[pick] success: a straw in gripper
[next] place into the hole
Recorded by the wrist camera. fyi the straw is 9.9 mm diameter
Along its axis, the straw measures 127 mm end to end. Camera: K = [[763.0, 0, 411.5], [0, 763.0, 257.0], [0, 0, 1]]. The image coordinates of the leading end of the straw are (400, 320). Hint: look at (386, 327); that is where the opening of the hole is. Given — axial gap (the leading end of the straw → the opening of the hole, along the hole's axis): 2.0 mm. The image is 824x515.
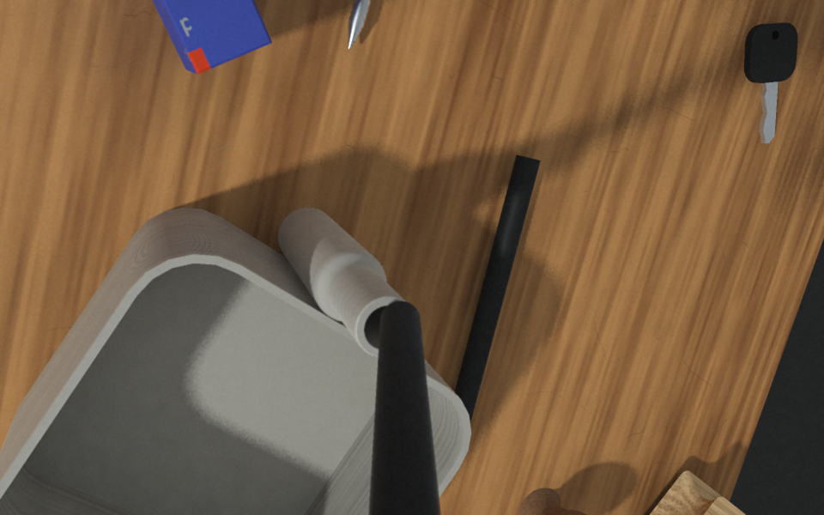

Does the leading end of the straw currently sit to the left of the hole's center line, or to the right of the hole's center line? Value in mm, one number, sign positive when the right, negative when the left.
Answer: +3

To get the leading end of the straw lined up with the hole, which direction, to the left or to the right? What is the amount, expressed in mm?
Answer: Left, 3 mm

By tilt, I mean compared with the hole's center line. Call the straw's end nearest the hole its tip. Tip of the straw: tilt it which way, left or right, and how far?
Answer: 17° to the left

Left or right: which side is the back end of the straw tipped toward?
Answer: Left

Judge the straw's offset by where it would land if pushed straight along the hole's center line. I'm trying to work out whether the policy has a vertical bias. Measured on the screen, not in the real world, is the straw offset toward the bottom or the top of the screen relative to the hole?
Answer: Top

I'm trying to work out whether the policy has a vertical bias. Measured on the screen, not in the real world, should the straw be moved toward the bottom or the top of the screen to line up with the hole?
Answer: Bottom

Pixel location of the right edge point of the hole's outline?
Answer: (409, 325)

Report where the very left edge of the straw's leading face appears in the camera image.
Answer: (380, 320)

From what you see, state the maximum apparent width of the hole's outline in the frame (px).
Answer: 47 px

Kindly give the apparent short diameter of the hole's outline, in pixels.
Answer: 42 px

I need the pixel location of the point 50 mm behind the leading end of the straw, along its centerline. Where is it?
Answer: (402, 405)

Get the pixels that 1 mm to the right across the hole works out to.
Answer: 3.9

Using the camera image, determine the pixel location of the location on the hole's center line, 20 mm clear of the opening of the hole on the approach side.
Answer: (412, 356)

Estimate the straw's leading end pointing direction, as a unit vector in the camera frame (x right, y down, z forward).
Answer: [-0.02, -0.23, 0.97]

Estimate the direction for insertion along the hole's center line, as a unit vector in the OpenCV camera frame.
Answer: [-0.31, -0.24, 0.92]

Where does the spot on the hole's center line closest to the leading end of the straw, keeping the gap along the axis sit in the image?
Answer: (389, 330)

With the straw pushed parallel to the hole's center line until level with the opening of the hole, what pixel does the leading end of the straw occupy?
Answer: (397, 317)

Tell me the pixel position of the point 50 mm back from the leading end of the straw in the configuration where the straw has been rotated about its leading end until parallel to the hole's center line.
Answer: (480, 405)
